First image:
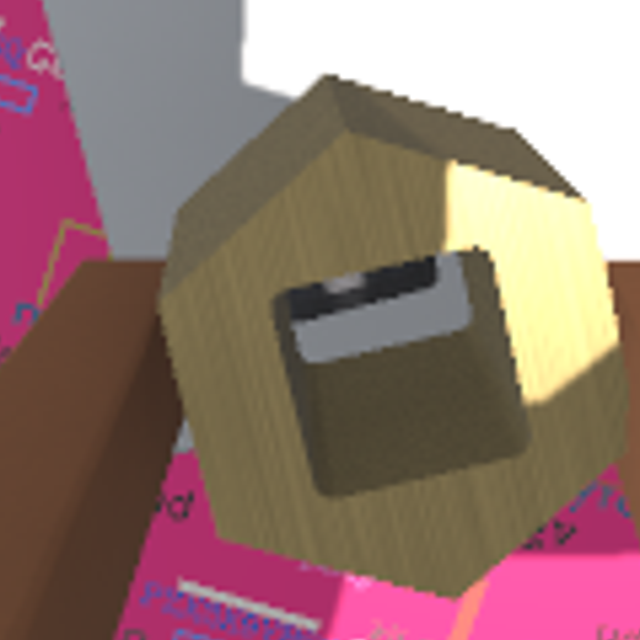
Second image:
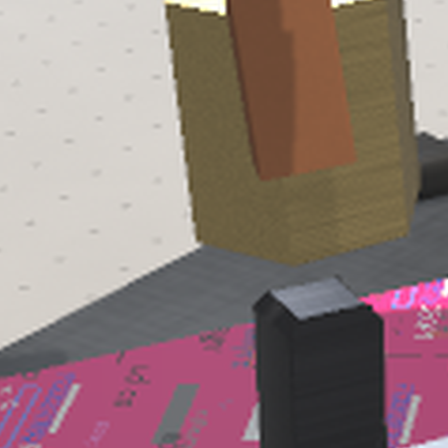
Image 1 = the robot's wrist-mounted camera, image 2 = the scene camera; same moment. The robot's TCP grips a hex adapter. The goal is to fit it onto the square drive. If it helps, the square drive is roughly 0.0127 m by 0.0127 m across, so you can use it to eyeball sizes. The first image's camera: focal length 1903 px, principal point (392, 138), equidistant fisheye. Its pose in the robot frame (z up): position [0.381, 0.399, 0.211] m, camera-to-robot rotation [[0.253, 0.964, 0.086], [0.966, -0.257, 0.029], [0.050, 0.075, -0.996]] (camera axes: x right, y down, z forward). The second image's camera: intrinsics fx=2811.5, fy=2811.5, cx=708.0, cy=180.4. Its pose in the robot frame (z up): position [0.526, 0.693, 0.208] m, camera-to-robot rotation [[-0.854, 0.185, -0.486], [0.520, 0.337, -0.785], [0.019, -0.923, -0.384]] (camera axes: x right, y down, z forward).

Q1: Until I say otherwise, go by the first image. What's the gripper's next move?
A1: Tilt the hex adapter's tail end 4° toward the top of the picture, pivoting on its leading end. Shift the hex adapter 1.3 mm to the left and 0.7 mm toward the top of the picture. Then slide it straight on.
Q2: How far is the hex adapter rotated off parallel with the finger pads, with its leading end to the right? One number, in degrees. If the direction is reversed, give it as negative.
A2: -4
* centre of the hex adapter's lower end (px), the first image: (369, 263)
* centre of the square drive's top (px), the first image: (347, 234)
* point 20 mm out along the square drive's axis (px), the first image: (354, 270)
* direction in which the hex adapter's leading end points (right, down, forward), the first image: [-0.07, -0.14, 0.99]
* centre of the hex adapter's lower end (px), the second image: (310, 213)
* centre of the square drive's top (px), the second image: (317, 298)
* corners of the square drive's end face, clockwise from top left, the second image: (261, 291), (338, 274), (374, 305), (295, 322)
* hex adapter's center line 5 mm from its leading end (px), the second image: (306, 176)
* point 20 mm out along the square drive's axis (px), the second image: (311, 148)
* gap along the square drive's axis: 12.0 mm
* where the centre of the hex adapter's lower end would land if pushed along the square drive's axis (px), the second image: (313, 303)
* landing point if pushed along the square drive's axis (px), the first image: (363, 242)
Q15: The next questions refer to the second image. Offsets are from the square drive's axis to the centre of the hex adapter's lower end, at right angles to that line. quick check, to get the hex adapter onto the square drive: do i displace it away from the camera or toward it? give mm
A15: away from the camera, 1.4 mm
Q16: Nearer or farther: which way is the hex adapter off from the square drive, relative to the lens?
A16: Nearer
